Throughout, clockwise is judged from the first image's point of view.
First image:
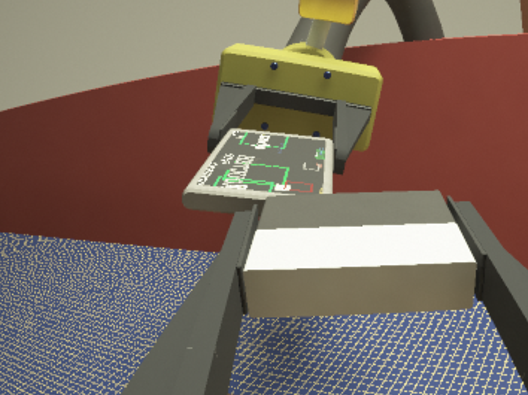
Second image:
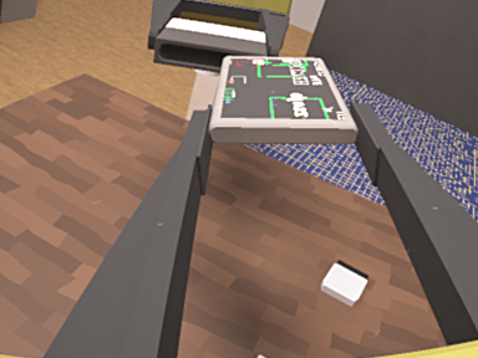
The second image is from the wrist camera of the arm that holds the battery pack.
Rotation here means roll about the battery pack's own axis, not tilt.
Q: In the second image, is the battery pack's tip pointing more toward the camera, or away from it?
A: Away
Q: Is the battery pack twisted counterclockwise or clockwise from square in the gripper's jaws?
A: Counterclockwise
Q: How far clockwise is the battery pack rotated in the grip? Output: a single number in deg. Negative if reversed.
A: -4
